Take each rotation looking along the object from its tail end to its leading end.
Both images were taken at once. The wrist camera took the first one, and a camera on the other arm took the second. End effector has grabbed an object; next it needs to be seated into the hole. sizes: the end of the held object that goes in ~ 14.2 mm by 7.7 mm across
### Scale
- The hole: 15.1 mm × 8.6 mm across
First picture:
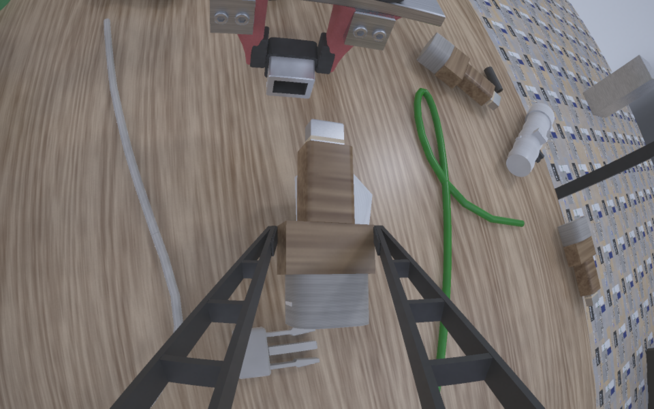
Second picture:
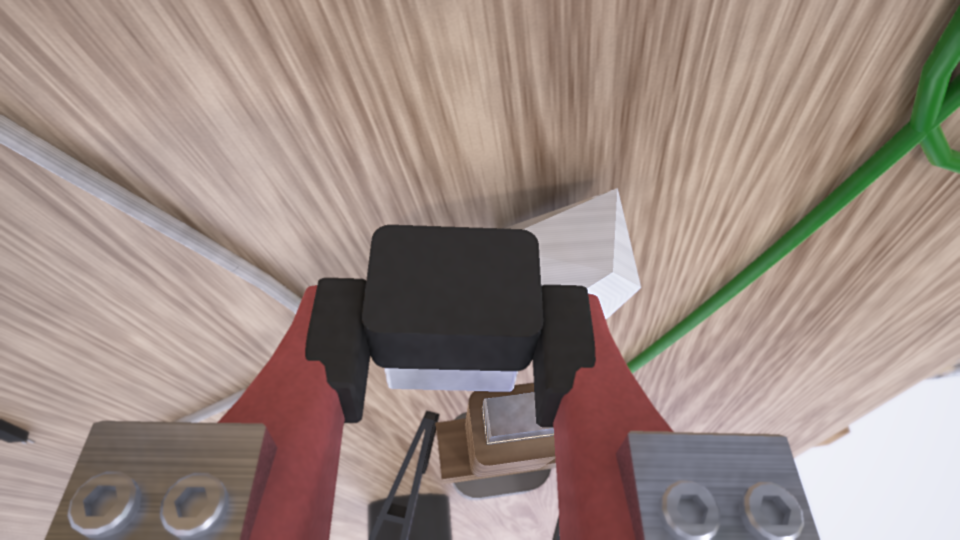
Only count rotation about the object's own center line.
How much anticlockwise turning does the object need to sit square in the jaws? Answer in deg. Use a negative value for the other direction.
21

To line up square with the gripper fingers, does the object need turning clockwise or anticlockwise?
Anticlockwise
